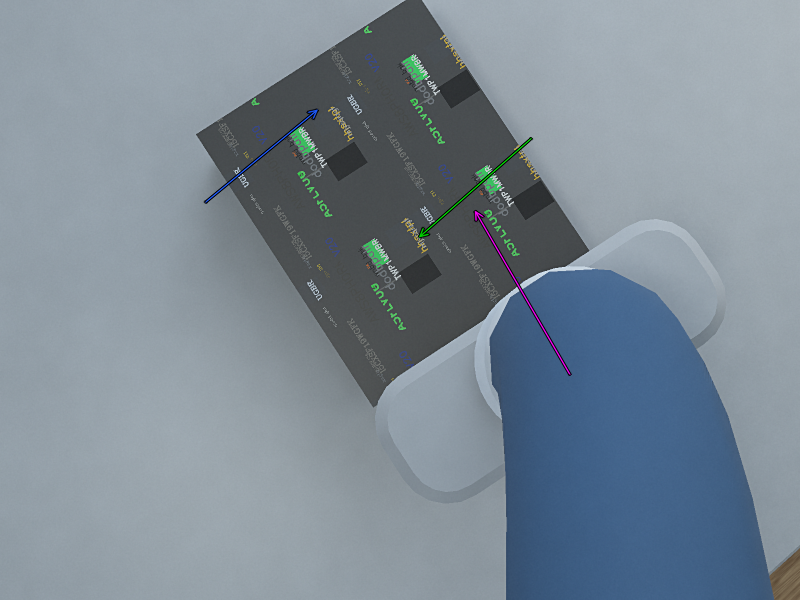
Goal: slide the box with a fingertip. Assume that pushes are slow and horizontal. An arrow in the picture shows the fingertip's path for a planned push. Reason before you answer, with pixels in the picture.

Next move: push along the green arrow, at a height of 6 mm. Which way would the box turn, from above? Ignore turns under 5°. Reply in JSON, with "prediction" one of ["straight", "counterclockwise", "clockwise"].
Center of mass: [395, 206]
Path: [531, 138] to [419, 236]
Looking along the push, its line passes 19 mm left of the center of mass.
Pushing on the left turns it clockwise.
Answer: {"prediction": "clockwise"}
